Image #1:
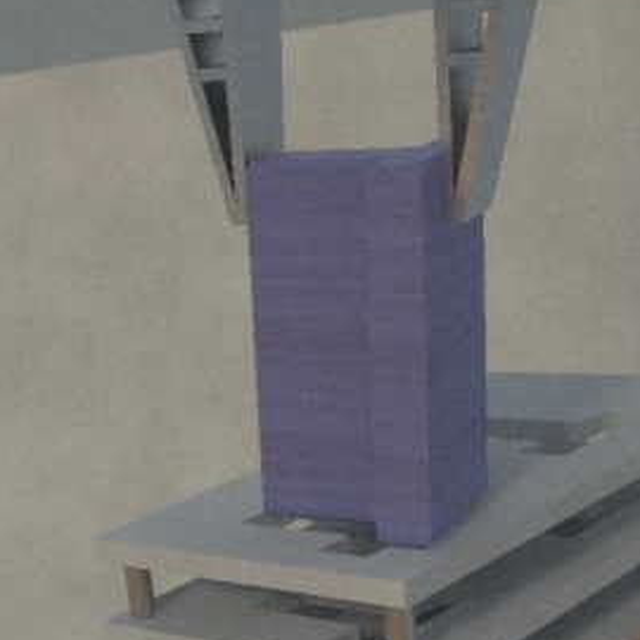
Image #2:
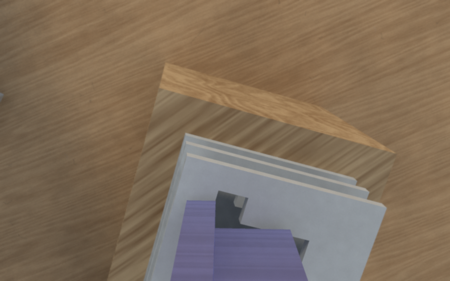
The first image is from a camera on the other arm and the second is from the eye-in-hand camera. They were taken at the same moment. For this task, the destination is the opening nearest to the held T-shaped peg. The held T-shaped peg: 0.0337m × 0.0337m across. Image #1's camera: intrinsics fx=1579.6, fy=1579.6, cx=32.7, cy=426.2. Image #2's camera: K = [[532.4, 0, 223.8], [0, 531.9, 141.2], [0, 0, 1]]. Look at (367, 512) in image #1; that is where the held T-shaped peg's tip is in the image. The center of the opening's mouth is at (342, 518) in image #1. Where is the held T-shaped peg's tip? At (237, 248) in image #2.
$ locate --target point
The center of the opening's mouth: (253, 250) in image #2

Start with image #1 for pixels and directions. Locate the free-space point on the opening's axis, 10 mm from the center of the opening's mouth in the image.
(336, 466)
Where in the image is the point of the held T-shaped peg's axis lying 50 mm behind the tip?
(357, 235)
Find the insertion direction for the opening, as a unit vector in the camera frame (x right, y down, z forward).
[0.15, 0.97, 0.20]
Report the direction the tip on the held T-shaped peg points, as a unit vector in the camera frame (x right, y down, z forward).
[0.09, 0.96, 0.26]
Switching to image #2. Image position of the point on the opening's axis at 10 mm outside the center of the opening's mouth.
(258, 264)
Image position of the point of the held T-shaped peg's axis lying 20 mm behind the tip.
(239, 276)
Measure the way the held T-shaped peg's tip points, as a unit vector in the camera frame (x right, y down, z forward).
[-0.01, -0.20, 0.98]
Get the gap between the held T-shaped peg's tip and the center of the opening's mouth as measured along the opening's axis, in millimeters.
1.8 mm
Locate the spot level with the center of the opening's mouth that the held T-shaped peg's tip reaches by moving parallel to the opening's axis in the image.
(237, 246)
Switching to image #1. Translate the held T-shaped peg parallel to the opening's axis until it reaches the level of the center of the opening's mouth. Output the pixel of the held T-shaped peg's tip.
(368, 521)
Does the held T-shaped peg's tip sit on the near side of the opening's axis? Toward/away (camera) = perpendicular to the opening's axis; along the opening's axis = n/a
Yes
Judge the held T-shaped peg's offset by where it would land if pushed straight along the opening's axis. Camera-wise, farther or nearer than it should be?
Nearer
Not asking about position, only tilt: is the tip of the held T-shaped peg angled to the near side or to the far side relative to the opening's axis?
Far side
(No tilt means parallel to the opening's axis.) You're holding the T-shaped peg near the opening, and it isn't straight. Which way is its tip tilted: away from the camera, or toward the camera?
away
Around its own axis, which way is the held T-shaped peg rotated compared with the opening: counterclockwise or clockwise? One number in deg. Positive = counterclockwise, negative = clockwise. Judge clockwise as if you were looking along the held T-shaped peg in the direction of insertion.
15
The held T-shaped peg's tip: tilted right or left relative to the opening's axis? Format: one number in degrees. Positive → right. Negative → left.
-4
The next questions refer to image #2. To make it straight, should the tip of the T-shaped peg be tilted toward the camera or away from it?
The tip should be tilted 3° toward the camera.
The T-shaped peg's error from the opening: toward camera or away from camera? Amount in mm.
Toward camera, 3.1 mm.
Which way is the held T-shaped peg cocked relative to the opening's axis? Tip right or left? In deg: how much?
Right, 4 degrees
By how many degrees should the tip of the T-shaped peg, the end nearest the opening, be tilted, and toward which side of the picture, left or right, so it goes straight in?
4° to the left
